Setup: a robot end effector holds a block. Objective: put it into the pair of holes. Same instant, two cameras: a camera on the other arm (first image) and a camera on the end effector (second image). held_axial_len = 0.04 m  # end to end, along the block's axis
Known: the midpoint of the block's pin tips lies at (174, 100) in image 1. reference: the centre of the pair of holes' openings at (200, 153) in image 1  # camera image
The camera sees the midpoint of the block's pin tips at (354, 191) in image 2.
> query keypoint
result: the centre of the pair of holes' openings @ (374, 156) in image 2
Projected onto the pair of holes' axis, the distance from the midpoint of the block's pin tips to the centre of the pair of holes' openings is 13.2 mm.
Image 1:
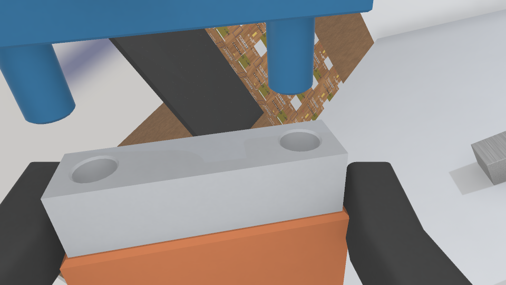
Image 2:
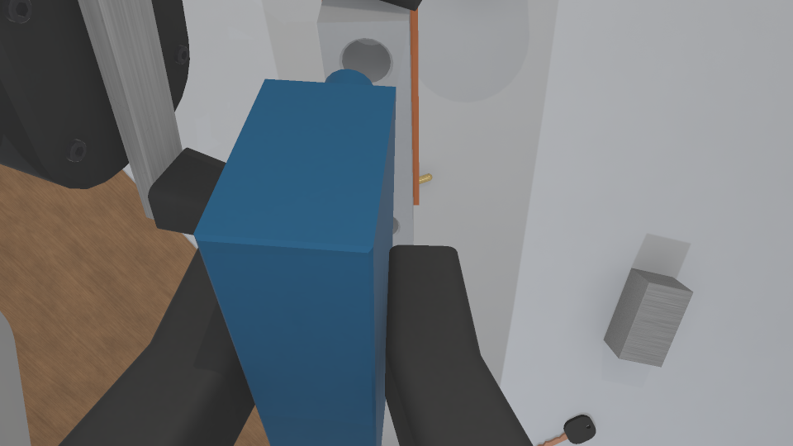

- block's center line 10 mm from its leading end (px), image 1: (162, 43)
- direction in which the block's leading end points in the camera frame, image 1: [0.06, 0.83, 0.56]
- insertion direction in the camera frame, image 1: [0.05, 0.86, 0.51]
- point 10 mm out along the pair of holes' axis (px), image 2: (371, 191)
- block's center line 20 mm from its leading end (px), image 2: (337, 280)
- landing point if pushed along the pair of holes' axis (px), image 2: (359, 144)
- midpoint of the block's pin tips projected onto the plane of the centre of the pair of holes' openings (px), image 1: (185, 162)
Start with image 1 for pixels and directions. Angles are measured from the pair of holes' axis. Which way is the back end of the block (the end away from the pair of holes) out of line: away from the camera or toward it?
Toward it
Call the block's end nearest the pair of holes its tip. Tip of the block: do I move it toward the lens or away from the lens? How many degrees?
Toward the lens, 3°
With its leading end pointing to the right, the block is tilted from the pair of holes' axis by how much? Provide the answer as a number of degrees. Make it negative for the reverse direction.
+1
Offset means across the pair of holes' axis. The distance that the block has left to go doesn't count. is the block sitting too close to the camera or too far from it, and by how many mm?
too close to the camera, 2.4 mm
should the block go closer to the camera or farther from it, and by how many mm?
farther from the camera, 2.4 mm
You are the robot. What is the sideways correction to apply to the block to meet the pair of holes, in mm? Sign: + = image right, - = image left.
+3.2 mm
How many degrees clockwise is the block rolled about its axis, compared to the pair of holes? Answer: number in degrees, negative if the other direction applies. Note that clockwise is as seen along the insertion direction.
+3
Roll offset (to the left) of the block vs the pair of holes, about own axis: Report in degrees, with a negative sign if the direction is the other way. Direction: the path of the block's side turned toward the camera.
+3
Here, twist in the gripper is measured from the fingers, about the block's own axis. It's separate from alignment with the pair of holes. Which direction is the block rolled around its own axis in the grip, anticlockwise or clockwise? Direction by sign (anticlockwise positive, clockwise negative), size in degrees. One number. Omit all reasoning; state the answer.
0
